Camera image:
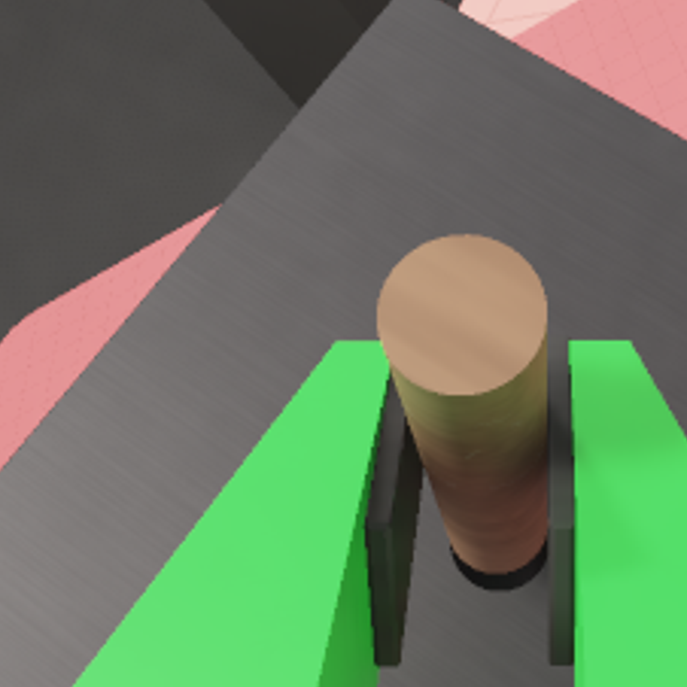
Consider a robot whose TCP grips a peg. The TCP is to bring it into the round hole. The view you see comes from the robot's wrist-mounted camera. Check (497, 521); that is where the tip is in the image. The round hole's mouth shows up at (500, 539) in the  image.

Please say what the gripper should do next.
It's lined up and straight, so guide it straight in.
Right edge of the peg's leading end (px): (548, 521)
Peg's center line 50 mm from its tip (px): (479, 418)
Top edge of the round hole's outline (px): (501, 489)
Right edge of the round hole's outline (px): (550, 539)
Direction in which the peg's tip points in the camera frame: [0.00, 0.43, 0.90]
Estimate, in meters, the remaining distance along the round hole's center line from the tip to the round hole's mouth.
Can't tell exactly from nearly end-on: probably 0.001 to 0.022 m. A look from the side would settle it.
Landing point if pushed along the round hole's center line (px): (500, 539)
